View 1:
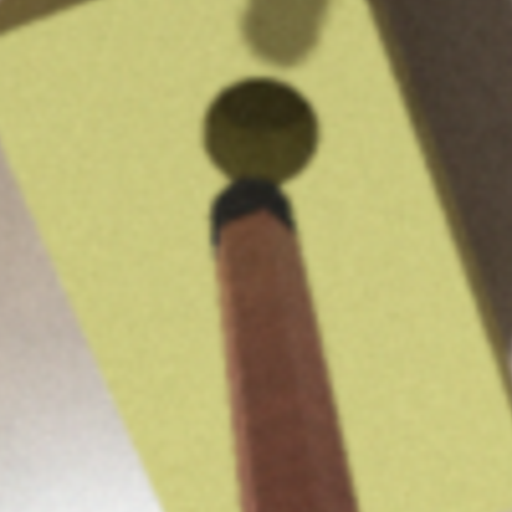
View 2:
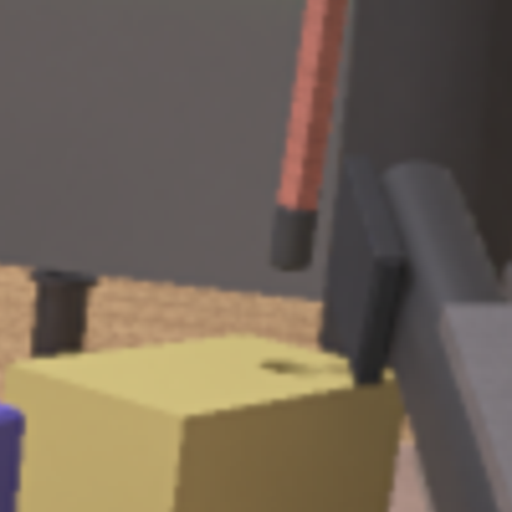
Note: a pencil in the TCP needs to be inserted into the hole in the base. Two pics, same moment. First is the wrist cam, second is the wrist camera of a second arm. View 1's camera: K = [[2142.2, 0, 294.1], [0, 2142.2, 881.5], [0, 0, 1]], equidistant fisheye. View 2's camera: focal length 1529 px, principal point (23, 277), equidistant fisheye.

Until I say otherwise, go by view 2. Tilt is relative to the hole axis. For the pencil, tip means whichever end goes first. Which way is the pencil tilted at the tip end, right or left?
Left
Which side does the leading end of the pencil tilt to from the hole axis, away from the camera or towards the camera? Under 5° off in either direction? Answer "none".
none
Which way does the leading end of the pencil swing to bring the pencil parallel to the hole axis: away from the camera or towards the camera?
Towards
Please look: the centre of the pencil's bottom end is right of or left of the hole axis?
Left
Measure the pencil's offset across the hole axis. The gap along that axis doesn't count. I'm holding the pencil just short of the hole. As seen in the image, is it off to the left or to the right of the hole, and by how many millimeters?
To the left, 2.9 mm
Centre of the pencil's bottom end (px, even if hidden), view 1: (250, 213)
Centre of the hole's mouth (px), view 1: (260, 133)
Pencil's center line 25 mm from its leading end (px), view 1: (264, 295)
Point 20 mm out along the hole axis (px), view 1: (255, 184)
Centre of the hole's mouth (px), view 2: (291, 368)
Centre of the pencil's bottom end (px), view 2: (288, 268)
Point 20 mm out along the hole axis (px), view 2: (303, 267)
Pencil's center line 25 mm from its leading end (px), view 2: (307, 140)
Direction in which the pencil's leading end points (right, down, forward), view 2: [-0.12, 0.97, 0.22]
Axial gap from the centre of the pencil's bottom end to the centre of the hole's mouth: 19.8 mm
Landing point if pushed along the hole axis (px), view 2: (276, 367)
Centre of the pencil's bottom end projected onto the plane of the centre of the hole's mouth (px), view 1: (255, 160)
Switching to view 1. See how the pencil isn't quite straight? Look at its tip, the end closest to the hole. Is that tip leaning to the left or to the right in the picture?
Left
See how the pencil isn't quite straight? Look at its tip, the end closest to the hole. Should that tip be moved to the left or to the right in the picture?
Right
